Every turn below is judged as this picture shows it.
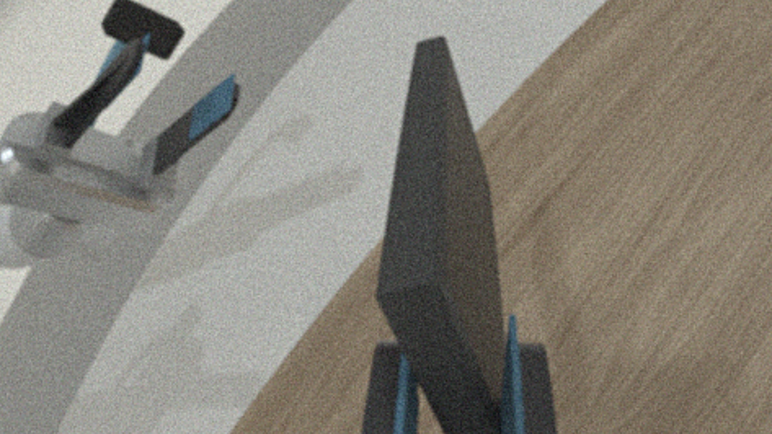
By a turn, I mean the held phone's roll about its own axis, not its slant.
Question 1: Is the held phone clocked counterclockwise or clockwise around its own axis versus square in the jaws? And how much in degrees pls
16° counterclockwise
